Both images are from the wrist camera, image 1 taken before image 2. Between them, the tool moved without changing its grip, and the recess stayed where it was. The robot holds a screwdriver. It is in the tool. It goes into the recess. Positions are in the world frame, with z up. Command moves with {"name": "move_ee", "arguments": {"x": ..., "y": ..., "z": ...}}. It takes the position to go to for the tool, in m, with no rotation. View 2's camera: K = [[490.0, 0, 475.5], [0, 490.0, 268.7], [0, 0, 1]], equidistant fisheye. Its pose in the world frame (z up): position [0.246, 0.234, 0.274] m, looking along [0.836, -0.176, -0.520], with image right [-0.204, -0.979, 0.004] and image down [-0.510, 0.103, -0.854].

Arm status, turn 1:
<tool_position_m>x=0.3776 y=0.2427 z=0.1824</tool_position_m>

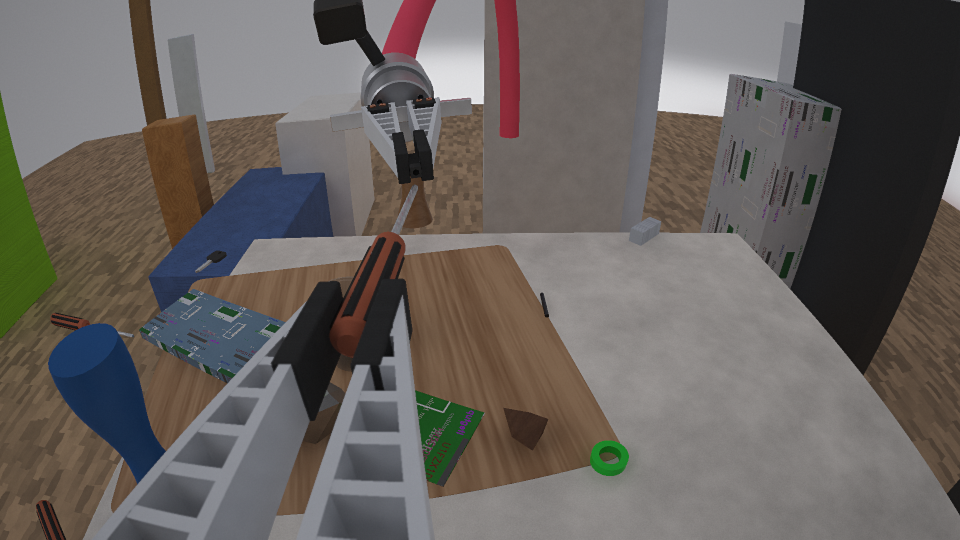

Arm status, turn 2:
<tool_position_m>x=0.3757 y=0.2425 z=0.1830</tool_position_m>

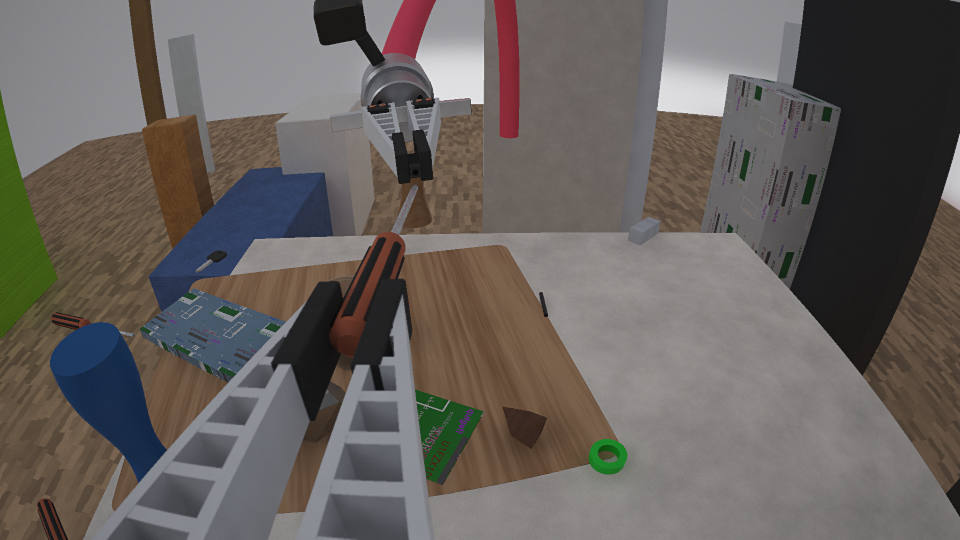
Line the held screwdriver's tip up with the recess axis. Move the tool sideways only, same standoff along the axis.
{"name": "move_ee", "arguments": {"x": 0.3758, "y": 0.2398, "z": 0.1813}}

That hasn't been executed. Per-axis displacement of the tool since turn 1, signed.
x=-0.0019 y=-0.0002 z=0.0006
